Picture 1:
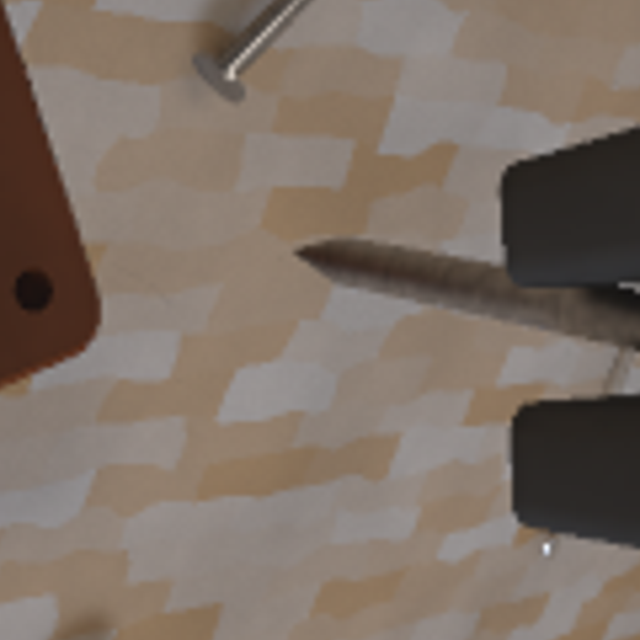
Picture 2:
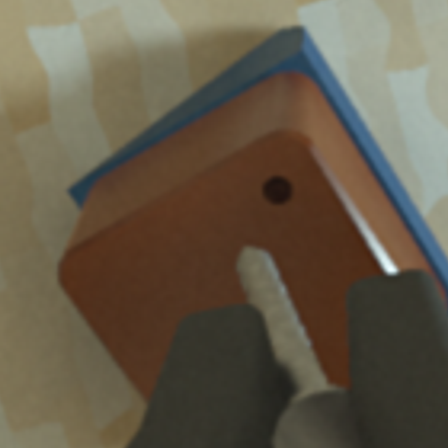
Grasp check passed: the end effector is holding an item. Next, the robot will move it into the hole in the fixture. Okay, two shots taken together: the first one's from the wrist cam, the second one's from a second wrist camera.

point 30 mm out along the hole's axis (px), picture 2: [271, 269]
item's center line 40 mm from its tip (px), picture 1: [622, 317]
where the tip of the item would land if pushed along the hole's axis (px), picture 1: [84, 276]
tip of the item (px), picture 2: [246, 248]
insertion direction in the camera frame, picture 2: [0.00, -0.40, 0.92]
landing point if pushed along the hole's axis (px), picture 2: [258, 152]
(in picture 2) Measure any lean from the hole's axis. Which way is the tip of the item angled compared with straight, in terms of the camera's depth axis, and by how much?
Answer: Away from the camera, 4°
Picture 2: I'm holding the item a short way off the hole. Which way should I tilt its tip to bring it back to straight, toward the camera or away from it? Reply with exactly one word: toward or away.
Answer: toward
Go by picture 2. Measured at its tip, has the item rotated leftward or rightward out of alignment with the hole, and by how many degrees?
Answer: Leftward, 11°
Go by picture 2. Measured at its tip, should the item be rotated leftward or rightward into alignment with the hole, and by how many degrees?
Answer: Rightward, 11°
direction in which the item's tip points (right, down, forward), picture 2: [-0.19, -0.35, 0.92]
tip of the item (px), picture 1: [296, 251]
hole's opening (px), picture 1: [33, 290]
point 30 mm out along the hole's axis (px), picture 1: [194, 272]
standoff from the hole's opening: 37.2 mm
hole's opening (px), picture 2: [277, 190]
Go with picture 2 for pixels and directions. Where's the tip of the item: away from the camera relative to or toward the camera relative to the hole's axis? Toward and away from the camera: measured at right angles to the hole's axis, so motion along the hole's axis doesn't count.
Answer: toward
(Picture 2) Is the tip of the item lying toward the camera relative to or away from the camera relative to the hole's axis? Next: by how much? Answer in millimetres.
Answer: toward, 5.8 mm
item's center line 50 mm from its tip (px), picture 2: [321, 427]
